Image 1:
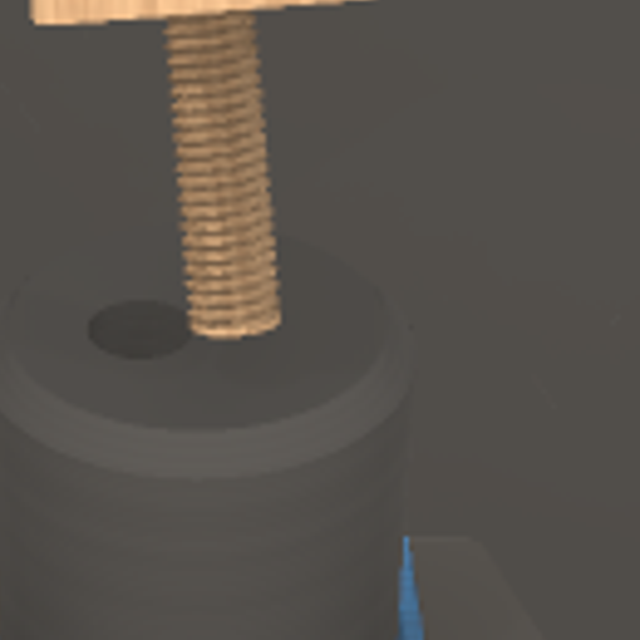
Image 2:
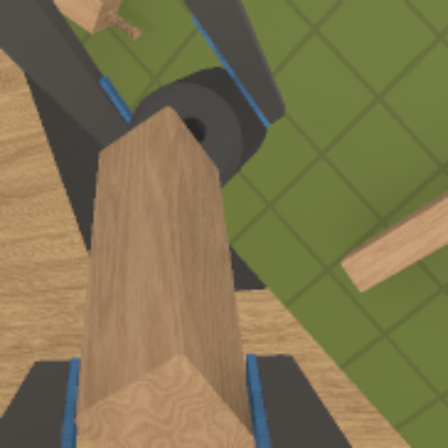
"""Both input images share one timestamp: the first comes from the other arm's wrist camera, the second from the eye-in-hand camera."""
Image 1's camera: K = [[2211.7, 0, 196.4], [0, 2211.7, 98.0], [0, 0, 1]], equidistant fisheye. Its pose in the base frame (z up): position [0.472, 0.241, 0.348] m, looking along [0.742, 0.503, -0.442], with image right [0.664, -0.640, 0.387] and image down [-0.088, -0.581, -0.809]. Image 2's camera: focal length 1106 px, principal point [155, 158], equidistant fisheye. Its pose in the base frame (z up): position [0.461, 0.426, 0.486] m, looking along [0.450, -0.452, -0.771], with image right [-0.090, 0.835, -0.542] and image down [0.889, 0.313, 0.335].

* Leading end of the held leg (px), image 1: [235, 324]
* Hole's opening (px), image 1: [140, 329]
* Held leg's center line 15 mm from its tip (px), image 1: [216, 94]
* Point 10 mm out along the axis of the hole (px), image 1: [138, 199]
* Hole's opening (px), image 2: [191, 131]
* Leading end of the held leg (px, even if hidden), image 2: [158, 130]
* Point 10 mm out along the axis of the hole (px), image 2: [183, 137]
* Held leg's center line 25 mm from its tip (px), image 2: [159, 169]
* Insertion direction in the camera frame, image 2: [0.24, -0.16, 0.96]
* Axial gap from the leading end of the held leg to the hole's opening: 3 mm
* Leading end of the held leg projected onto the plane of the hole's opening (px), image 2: [161, 129]
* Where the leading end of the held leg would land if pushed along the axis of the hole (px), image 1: [235, 368]
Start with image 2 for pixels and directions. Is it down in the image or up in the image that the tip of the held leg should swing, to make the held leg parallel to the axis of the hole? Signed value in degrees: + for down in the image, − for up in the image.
11.7
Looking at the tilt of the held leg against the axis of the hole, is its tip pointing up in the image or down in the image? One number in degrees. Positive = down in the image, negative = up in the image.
-11.7
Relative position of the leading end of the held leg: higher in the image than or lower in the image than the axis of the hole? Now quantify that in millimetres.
0 mm
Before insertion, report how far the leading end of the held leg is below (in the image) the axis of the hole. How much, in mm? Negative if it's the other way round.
0
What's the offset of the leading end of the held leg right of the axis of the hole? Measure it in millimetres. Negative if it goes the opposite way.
-8
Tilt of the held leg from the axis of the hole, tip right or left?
Left
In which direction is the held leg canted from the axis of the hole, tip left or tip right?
Left
